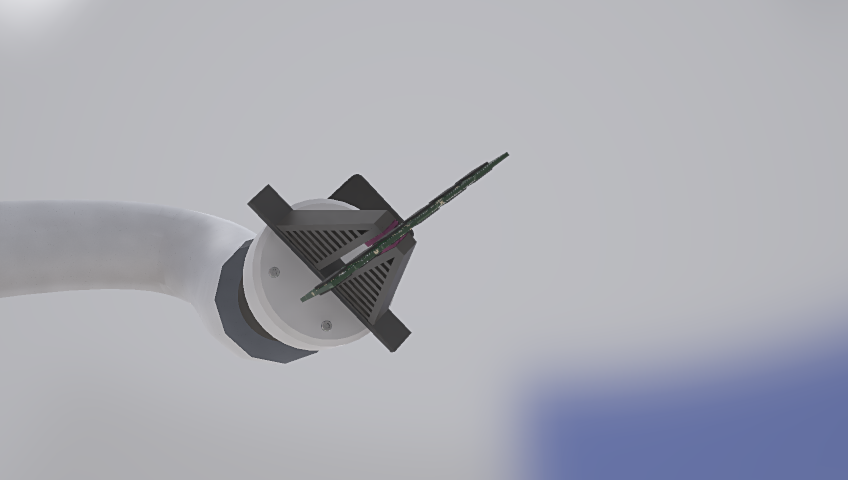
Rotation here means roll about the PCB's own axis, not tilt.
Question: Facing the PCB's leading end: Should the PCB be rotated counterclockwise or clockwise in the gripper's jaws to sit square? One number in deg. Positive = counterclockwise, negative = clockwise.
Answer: 9

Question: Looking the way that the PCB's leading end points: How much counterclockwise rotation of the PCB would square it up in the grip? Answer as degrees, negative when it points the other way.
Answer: -9
